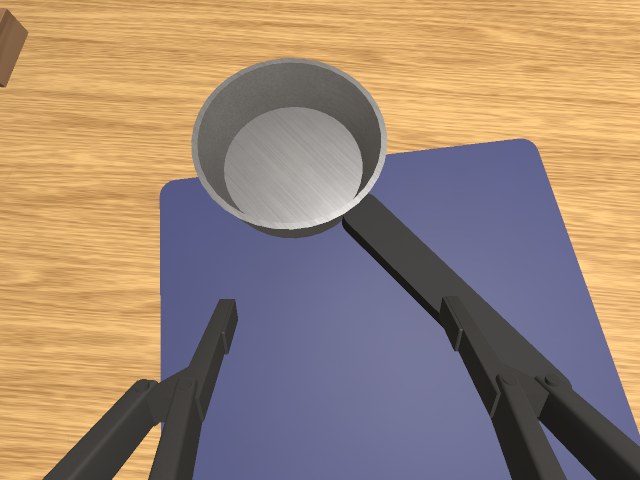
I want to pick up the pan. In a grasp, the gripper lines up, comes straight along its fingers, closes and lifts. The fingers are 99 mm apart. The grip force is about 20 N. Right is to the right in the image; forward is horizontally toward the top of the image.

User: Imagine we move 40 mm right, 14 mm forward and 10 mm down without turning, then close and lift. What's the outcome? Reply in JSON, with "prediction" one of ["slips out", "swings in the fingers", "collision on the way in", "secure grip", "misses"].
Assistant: {"prediction": "slips out"}
